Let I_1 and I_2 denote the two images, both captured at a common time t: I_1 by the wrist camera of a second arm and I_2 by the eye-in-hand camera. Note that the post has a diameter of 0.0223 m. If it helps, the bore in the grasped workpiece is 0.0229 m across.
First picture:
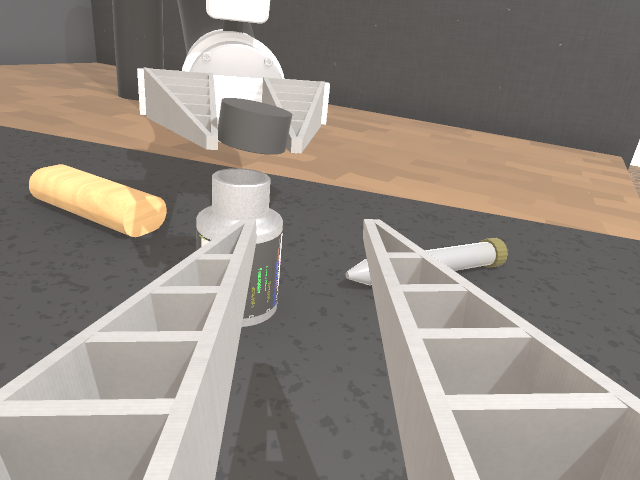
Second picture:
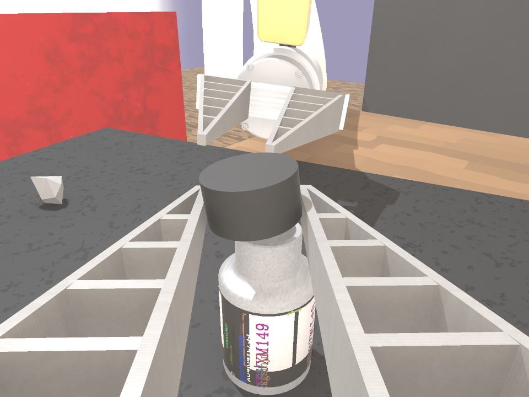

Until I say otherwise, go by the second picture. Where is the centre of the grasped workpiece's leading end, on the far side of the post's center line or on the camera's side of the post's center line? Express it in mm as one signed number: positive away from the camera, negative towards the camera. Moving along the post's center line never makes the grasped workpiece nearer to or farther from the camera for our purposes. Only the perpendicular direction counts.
-10.7
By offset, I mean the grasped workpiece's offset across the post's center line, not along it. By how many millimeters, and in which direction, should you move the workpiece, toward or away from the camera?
10.7 mm away from the camera
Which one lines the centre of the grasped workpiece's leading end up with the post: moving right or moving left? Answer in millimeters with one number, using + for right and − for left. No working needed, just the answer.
4.0
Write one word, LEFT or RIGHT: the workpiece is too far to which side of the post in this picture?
LEFT
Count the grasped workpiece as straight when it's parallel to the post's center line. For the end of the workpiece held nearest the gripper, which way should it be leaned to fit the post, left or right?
right
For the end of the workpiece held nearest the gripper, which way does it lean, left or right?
left
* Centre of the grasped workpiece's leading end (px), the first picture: (251, 143)
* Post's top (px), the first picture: (241, 176)
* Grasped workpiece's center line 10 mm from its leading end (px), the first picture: (255, 118)
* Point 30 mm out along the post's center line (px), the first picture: (243, 96)
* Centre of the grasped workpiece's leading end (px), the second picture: (255, 216)
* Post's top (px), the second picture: (268, 228)
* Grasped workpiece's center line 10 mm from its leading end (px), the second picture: (250, 185)
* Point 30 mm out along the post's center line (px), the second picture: (269, 139)
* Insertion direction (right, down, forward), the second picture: [0.00, 0.90, 0.44]
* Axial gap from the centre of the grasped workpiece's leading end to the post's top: 10.2 mm
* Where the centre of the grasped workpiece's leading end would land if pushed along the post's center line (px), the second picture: (255, 246)
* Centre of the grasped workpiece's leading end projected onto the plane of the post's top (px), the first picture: (250, 168)
